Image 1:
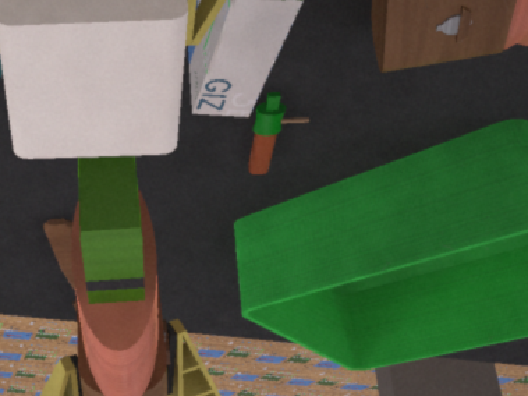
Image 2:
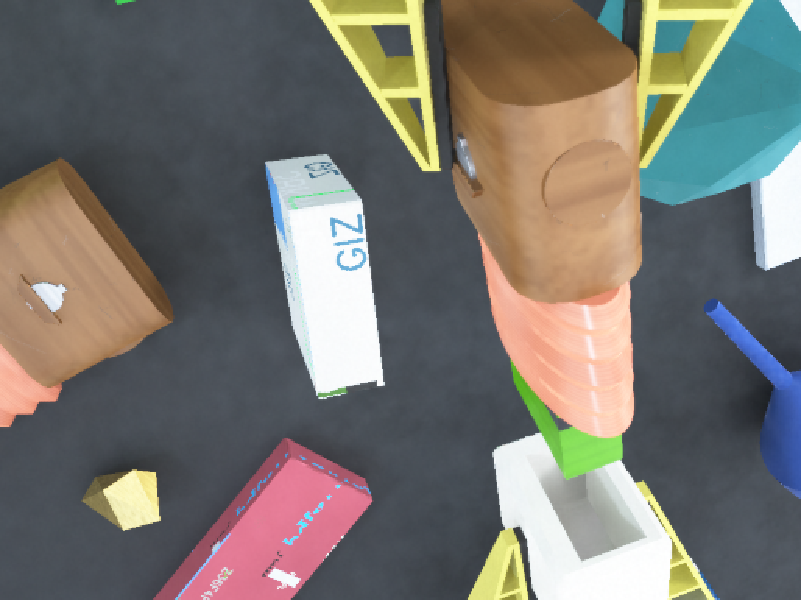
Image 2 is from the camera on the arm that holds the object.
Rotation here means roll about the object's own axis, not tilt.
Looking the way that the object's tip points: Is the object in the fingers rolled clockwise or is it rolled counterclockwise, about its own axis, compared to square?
Counterclockwise

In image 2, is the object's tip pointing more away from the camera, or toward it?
Away

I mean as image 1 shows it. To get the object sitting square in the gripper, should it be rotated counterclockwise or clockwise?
Counterclockwise

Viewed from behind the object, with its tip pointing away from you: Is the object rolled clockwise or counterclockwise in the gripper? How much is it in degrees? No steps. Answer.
Counterclockwise, 21°

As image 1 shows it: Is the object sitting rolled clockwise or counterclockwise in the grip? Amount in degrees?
Clockwise, 21°
